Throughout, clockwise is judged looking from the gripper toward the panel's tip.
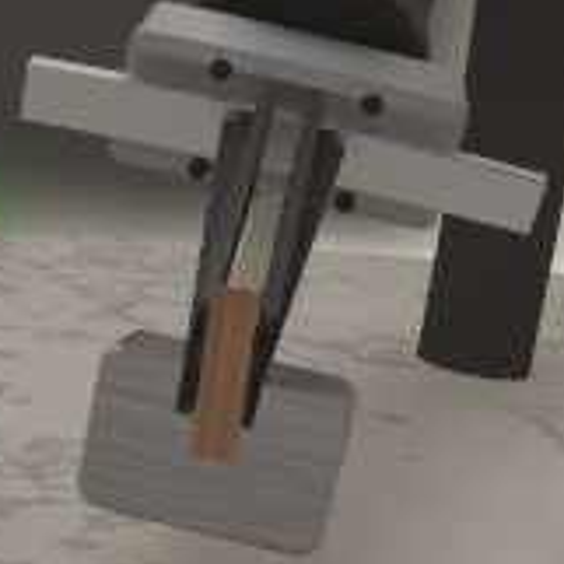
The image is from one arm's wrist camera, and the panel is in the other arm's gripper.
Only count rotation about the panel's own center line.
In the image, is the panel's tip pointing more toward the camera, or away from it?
Toward
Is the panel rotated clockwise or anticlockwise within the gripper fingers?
Clockwise
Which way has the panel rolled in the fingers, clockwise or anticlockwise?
Clockwise
